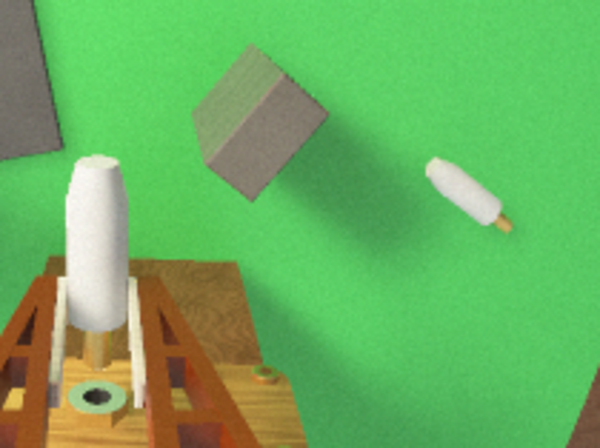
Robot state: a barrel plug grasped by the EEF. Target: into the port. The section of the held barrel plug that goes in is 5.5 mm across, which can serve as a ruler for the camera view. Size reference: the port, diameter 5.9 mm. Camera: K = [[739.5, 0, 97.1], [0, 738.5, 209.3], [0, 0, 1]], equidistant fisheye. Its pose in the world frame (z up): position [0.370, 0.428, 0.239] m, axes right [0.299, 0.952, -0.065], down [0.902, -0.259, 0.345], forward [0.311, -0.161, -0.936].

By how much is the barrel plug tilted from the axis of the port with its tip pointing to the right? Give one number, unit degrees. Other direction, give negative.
1
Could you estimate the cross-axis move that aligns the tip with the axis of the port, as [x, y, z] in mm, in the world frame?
[0.0, 0.0, -0.1]
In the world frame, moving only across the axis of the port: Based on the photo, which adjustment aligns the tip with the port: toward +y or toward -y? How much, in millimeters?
0 mm
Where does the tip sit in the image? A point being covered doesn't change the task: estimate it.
(97, 365)
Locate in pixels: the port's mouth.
(97, 396)
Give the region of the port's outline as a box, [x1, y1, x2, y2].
[82, 388, 111, 405]
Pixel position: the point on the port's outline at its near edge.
(96, 405)
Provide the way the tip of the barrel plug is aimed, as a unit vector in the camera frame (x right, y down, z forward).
[0.00, 0.93, 0.37]
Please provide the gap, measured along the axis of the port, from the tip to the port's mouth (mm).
8 mm
